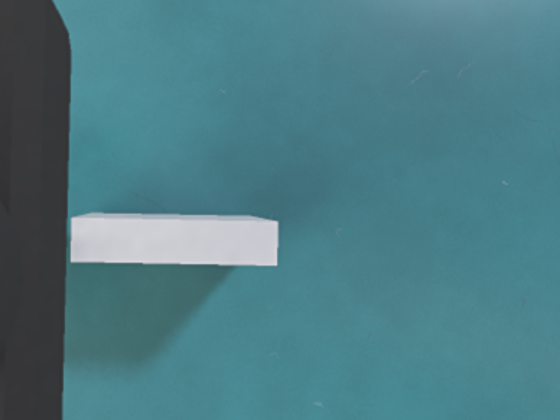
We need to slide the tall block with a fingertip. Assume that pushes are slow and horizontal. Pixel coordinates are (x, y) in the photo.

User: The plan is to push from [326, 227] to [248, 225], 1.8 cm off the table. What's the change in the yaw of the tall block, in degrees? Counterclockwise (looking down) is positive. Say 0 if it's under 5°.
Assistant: 0
